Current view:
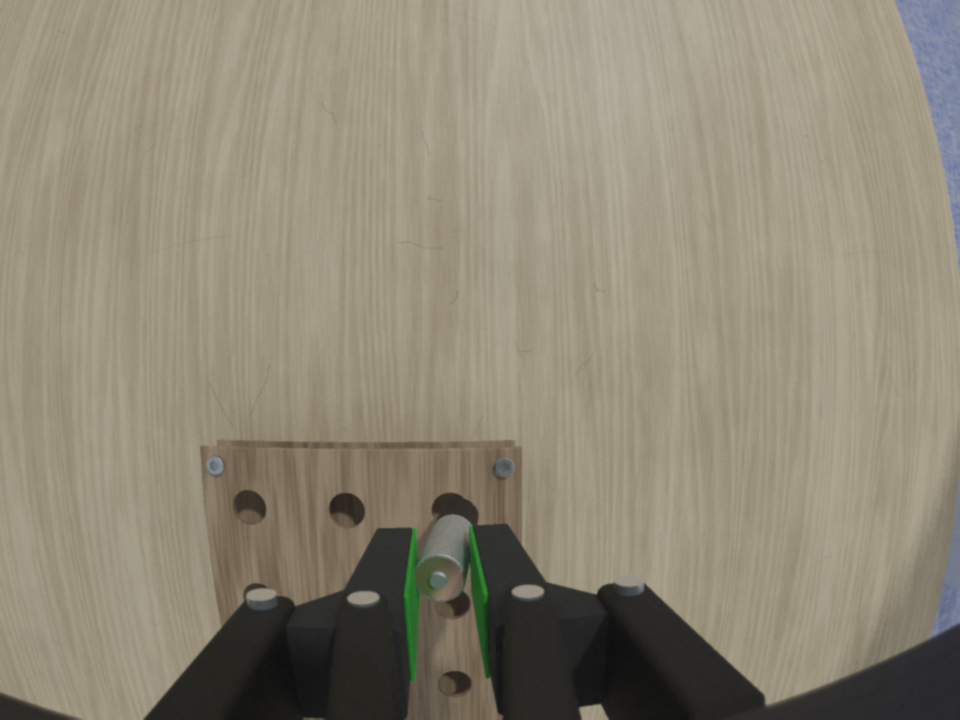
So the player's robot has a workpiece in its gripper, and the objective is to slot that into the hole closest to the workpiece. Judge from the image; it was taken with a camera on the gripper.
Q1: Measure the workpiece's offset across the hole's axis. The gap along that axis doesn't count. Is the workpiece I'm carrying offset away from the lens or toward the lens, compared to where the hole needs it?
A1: It's offset toward the lens.

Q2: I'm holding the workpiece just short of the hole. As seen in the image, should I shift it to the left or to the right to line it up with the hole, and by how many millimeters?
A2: To the left, 2.4 mm

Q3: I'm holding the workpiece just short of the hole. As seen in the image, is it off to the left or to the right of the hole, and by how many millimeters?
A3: To the right, 2.4 mm

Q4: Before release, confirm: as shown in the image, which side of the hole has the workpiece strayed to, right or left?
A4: Right

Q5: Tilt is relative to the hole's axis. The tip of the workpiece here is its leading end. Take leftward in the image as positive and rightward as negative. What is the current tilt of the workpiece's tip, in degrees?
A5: -8°

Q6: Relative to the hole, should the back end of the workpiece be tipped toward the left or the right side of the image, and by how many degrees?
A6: Toward the right side, 8 degrees

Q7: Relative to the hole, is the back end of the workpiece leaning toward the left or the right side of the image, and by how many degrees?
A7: Toward the left side, 8 degrees
